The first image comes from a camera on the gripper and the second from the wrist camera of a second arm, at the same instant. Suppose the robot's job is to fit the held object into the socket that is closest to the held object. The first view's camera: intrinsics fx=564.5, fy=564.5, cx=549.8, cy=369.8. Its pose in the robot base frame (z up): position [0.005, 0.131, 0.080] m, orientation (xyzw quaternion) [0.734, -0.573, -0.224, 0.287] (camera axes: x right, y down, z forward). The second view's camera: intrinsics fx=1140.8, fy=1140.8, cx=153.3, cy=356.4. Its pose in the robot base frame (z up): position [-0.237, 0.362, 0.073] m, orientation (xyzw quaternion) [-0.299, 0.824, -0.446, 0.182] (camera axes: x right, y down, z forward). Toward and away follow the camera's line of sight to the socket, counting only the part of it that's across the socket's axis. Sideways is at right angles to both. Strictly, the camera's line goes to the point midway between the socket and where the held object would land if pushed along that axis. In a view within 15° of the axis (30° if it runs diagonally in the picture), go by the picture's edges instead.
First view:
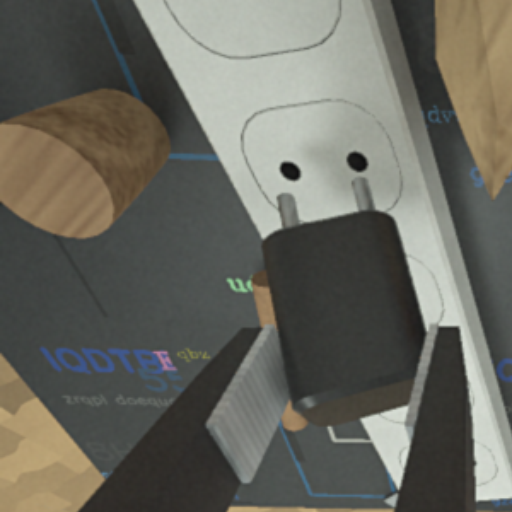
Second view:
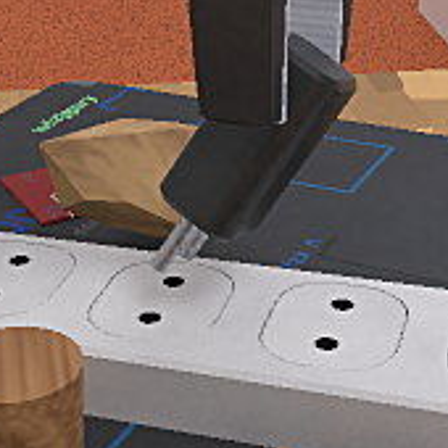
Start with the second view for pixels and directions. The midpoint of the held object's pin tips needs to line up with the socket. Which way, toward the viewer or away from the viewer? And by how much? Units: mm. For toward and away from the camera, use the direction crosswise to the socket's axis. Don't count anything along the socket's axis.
1.2 mm toward

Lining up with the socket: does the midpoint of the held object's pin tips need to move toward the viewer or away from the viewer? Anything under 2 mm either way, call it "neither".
neither

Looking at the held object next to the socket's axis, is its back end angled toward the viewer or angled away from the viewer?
away

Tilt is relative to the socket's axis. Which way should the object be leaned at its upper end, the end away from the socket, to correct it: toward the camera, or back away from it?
Toward the camera

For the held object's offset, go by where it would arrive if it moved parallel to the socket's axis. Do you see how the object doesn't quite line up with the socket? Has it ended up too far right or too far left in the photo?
It's ended up too far right.

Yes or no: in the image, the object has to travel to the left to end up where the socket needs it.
Yes

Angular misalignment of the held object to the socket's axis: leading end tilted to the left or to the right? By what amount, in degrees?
34° left

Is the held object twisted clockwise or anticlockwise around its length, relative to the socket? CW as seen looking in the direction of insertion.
clockwise

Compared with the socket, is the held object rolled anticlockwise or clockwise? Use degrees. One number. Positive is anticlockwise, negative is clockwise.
-7

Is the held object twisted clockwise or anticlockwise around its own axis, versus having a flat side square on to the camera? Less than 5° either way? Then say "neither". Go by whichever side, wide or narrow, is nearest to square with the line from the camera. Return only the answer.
clockwise
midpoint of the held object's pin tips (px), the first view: (322, 188)
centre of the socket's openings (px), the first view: (323, 166)
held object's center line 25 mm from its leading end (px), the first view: (342, 271)
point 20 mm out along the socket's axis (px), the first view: (299, 200)
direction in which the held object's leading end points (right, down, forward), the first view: [-0.30, -0.91, 0.28]
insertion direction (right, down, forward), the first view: [0.00, -0.68, 0.73]
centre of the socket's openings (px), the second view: (162, 299)
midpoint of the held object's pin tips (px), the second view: (171, 262)
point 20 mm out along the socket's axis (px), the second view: (159, 227)
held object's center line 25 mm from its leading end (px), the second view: (227, 181)
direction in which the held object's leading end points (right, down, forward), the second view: [-0.53, 0.74, 0.41]
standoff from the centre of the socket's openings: 9.8 mm
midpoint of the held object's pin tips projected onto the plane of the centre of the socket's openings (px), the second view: (172, 296)
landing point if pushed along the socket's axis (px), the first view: (333, 172)

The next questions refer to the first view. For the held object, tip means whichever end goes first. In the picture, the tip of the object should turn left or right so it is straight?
right

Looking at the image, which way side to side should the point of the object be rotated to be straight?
Right
